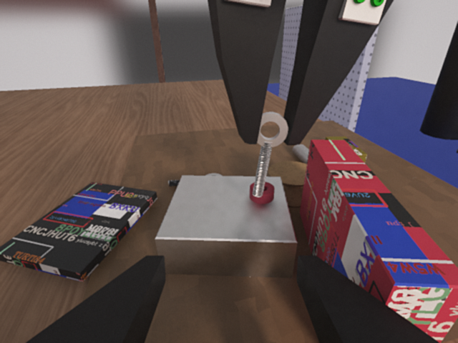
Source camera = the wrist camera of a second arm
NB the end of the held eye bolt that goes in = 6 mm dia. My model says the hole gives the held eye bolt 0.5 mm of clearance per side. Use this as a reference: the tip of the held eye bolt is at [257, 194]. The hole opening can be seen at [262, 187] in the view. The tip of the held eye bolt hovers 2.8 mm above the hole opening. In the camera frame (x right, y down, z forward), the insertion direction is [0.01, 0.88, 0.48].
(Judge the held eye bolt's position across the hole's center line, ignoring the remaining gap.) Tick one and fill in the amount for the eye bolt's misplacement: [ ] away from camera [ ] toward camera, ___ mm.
Toward camera, 12.5 mm
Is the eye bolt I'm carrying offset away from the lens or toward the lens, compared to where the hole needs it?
It's offset toward the lens.
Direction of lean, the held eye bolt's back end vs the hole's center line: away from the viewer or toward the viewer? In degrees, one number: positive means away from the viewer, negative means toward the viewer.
3
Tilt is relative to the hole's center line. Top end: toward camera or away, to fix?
toward
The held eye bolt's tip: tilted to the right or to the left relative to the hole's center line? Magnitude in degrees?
left, 7 deg
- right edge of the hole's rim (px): [267, 187]
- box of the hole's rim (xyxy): [256, 184, 267, 190]
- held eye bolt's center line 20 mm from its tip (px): [263, 164]
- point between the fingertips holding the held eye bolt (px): [268, 141]
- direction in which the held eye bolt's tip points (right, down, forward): [-0.11, 0.89, 0.45]
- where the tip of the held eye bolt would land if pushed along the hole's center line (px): [257, 198]
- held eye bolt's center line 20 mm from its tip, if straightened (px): [258, 164]
